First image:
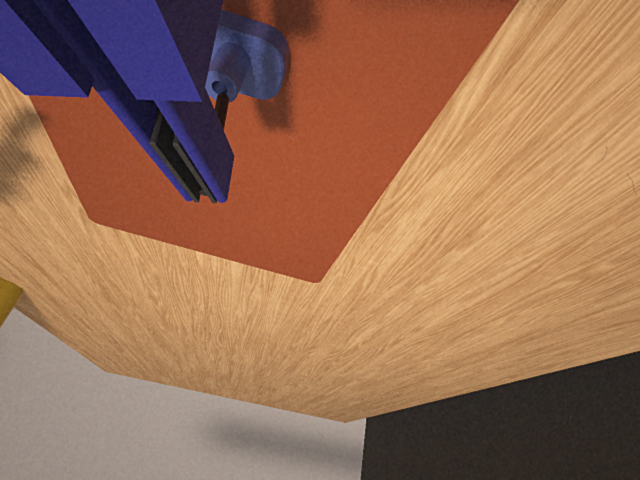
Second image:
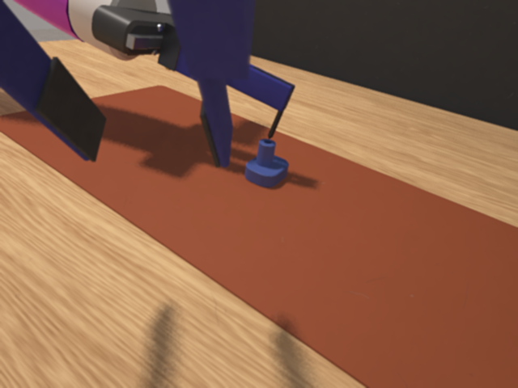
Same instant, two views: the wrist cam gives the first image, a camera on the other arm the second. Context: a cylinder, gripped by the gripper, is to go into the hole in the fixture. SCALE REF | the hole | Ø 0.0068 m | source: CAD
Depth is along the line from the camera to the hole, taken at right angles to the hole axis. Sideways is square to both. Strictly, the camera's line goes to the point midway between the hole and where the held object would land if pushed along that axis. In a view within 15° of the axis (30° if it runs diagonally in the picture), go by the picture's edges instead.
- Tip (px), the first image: (224, 92)
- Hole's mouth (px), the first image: (219, 88)
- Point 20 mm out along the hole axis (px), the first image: (203, 120)
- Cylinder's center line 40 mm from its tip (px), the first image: (208, 178)
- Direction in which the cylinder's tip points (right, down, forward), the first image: [0.06, -0.94, 0.35]
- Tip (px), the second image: (269, 138)
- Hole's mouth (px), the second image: (267, 142)
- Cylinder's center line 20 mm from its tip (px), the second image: (277, 118)
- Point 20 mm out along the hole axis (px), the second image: (271, 120)
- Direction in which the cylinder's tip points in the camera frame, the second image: [-0.36, 0.79, 0.50]
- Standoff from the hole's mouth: 2.2 mm
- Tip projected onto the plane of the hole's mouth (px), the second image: (268, 141)
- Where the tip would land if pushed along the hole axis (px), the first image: (225, 88)

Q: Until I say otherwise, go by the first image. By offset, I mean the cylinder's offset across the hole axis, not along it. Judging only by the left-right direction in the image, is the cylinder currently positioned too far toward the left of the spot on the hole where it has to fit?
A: No

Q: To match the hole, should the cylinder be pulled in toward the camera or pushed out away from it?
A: Pushed out

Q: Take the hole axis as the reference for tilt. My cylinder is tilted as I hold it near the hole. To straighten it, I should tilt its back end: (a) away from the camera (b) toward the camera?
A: b

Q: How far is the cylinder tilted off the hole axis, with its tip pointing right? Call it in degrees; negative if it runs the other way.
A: -12

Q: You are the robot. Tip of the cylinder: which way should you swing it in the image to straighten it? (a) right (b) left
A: a
